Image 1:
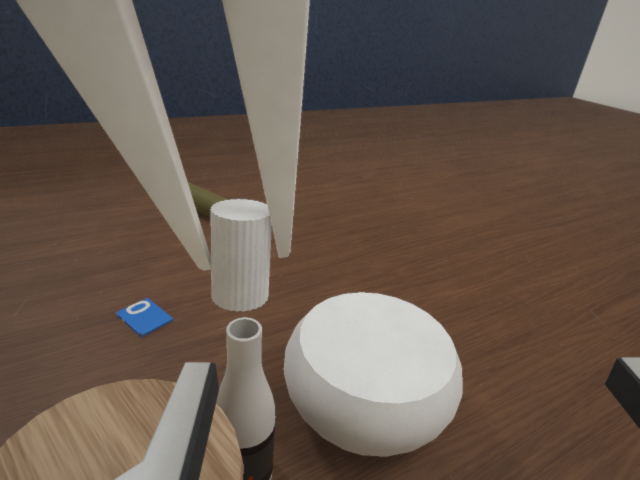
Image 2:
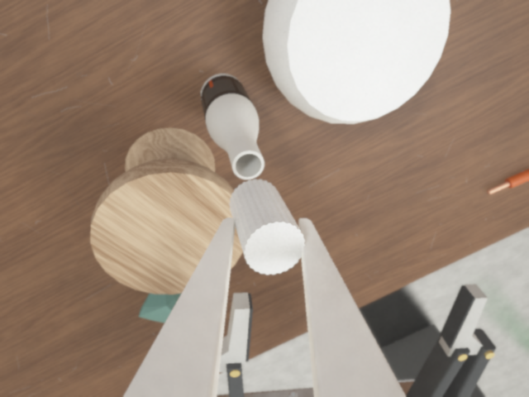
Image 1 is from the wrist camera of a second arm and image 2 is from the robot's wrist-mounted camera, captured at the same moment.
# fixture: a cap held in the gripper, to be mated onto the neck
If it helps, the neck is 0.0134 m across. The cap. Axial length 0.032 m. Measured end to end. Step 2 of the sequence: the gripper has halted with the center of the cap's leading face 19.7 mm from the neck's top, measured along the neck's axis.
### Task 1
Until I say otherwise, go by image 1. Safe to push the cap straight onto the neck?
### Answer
Not yet. Swing the cap's rear end 6° toward the viewer, pivoting on its leading end. Move the cap 0.001 m to the right and 0.005 m away from the viewer. Then push it straight on.
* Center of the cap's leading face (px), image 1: [240, 295]
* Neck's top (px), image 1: [244, 328]
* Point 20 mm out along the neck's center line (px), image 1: [244, 285]
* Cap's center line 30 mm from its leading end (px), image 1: [241, 215]
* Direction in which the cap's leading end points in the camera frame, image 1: [-0.09, 0.91, 0.41]
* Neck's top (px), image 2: [248, 165]
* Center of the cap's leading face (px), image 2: [254, 202]
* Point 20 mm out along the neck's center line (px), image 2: [257, 190]
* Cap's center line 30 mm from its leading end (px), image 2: [273, 245]
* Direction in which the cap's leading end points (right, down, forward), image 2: [-0.22, -0.44, 0.87]
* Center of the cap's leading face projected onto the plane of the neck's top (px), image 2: [246, 177]
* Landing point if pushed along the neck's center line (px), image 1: [240, 338]
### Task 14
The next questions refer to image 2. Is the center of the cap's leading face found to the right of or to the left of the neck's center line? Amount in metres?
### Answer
Left, 0.003 m
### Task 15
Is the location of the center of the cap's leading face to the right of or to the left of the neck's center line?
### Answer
Left
